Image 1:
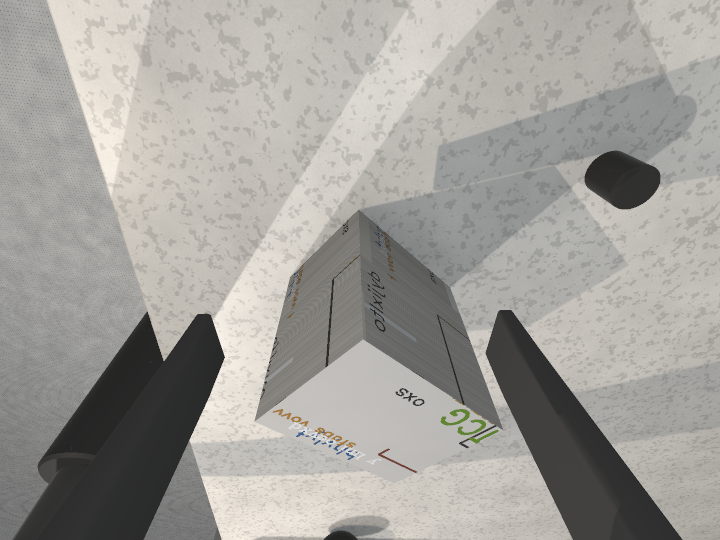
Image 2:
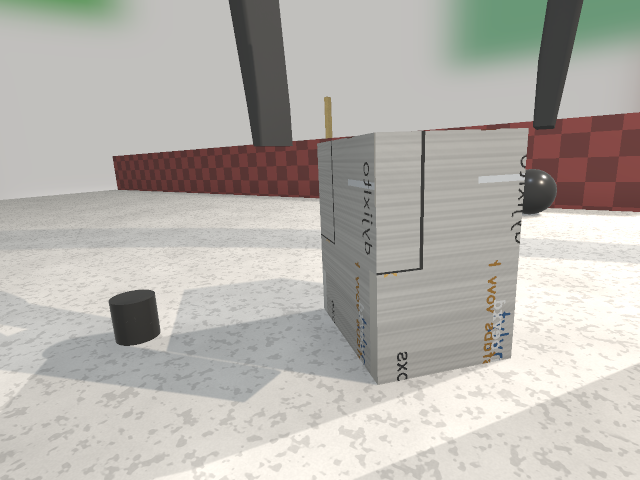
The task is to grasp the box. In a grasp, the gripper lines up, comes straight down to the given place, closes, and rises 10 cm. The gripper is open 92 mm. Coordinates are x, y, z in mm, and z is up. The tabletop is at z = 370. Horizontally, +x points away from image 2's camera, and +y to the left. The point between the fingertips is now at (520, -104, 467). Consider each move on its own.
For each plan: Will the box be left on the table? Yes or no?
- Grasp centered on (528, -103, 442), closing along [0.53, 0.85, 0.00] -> Yes
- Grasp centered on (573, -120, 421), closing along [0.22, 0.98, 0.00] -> No
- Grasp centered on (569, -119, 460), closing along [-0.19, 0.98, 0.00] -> No
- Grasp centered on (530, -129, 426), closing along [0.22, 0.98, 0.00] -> Yes
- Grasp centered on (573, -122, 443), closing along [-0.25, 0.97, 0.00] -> No
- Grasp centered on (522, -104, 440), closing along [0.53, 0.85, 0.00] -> Yes
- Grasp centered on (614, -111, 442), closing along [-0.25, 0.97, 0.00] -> No
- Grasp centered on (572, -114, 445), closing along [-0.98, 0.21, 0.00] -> Yes
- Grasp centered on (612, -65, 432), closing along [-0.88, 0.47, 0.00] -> Yes
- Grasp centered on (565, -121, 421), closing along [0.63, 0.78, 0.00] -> Yes
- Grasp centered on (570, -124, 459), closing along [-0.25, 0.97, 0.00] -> No
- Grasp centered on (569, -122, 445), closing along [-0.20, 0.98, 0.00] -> No
